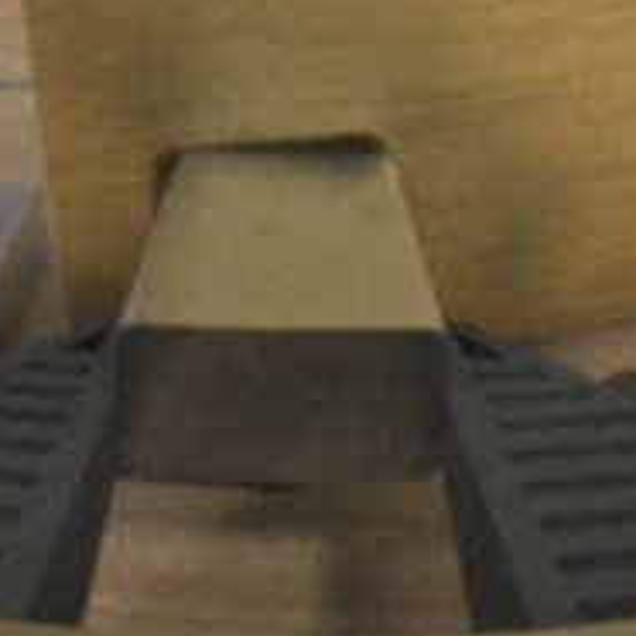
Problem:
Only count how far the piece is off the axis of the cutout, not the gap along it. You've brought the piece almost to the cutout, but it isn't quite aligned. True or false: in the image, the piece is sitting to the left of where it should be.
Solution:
False
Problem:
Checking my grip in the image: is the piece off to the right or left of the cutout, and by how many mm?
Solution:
Right, 1.7 mm
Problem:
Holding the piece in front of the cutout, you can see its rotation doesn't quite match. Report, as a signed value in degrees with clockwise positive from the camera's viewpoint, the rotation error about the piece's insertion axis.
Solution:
+7 degrees
